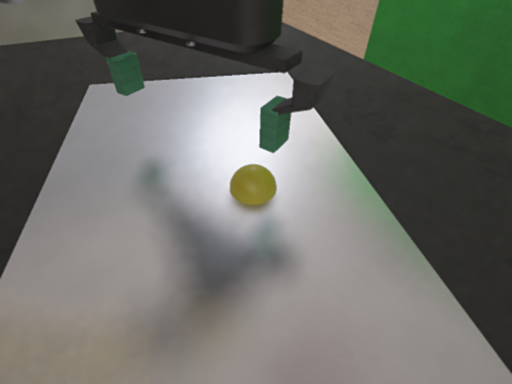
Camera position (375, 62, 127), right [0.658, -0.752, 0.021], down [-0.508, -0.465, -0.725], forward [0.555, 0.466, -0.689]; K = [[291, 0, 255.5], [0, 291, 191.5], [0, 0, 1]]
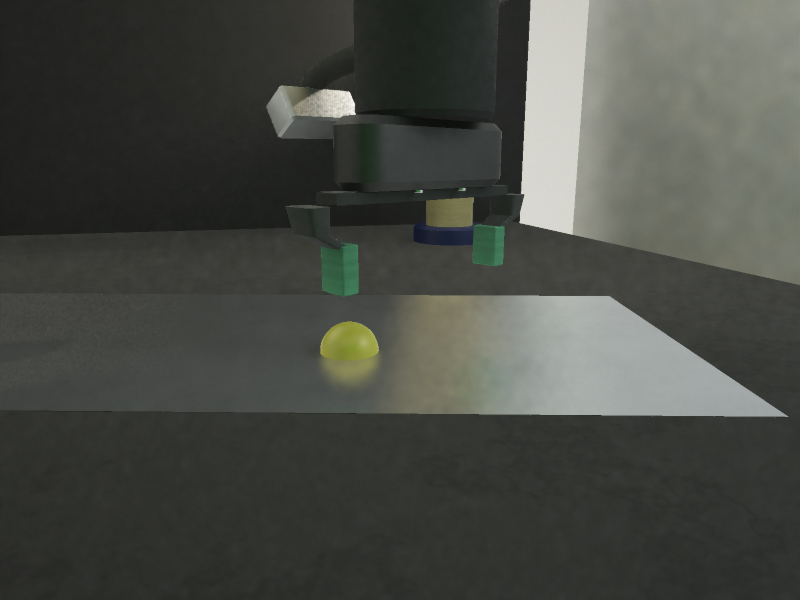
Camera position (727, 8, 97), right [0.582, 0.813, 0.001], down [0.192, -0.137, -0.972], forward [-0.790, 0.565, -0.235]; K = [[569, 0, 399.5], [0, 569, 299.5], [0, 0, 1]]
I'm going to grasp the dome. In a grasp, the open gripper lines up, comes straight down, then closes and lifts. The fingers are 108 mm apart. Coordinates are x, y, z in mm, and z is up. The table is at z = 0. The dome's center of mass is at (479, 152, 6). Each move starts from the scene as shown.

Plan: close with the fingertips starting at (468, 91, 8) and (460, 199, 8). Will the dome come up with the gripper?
No

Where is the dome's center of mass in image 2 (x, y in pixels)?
(349, 340)

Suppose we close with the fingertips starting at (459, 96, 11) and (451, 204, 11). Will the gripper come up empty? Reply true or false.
true
